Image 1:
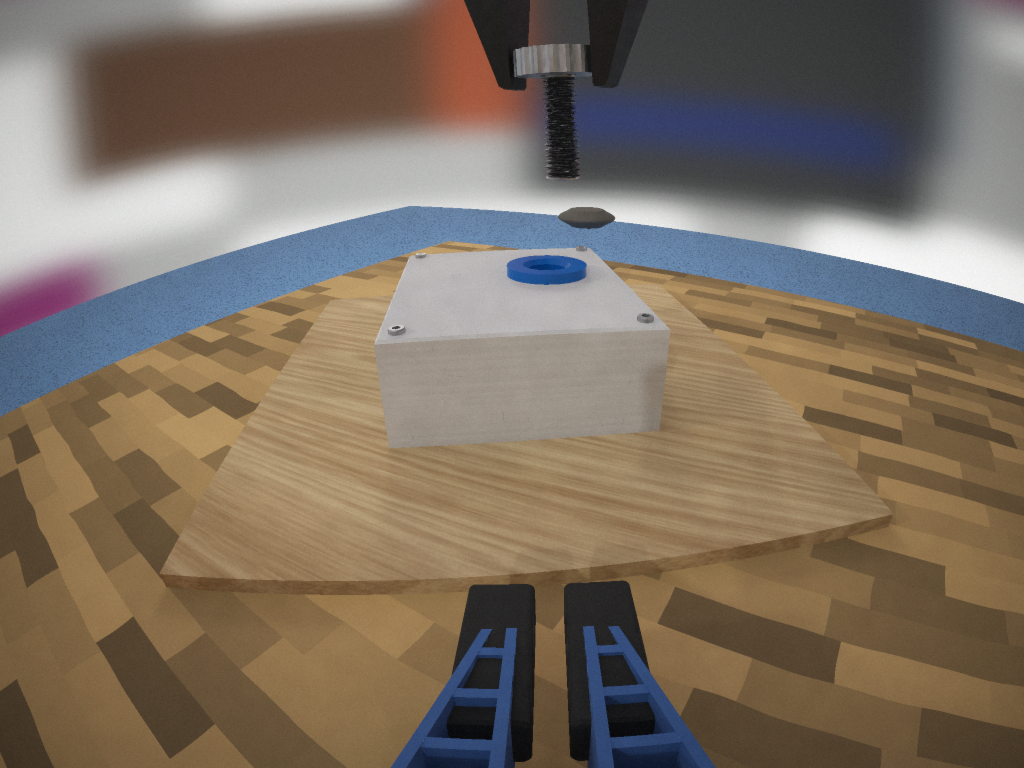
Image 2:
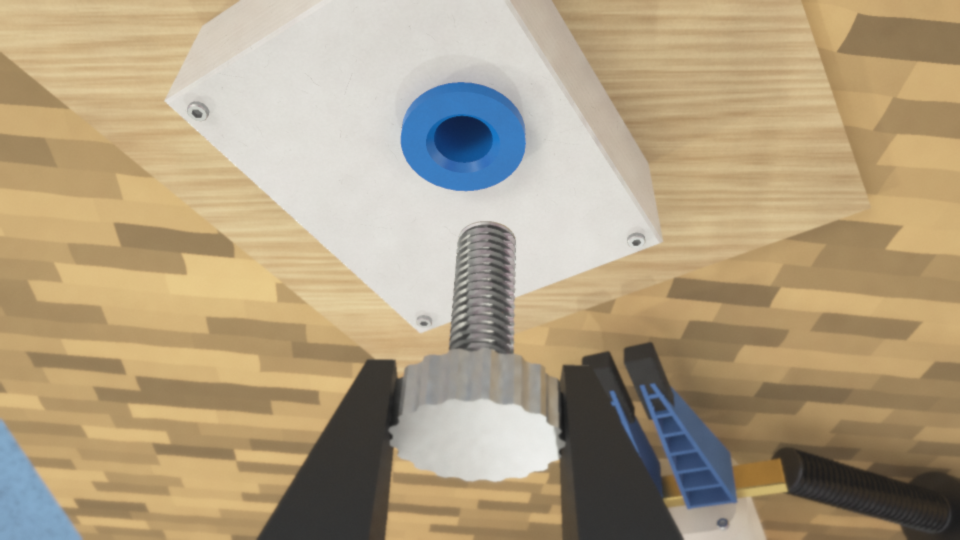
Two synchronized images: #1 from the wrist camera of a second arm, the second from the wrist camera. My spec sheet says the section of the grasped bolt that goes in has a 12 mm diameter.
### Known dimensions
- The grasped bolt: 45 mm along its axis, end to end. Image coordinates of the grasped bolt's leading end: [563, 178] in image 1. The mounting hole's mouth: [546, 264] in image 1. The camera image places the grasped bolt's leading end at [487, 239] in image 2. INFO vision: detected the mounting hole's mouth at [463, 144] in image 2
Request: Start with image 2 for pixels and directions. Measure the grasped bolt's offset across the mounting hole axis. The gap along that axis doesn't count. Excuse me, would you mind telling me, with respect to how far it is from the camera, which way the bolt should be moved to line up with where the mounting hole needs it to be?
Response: Farther from the camera
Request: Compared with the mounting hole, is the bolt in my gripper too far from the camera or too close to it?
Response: It's too close to the camera.
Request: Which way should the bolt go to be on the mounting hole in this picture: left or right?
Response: left
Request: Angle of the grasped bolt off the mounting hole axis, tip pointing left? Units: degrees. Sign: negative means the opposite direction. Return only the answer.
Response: -1
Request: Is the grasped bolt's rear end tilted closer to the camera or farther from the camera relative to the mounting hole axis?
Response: farther
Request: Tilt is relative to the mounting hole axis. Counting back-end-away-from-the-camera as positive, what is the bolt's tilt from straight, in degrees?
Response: 2 degrees
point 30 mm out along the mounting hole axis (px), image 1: [546, 180]
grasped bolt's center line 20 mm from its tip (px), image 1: [560, 120]
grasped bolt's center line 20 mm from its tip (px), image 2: [482, 320]
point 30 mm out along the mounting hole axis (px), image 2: [457, 238]
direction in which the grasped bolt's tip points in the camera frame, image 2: [0.04, -0.77, 0.64]
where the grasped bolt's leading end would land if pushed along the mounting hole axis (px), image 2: [489, 142]
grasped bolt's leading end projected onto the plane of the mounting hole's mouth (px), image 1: [563, 265]
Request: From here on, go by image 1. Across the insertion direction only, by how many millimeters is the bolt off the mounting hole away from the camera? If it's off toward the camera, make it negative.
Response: -2 mm
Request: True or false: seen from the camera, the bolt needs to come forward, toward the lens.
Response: False
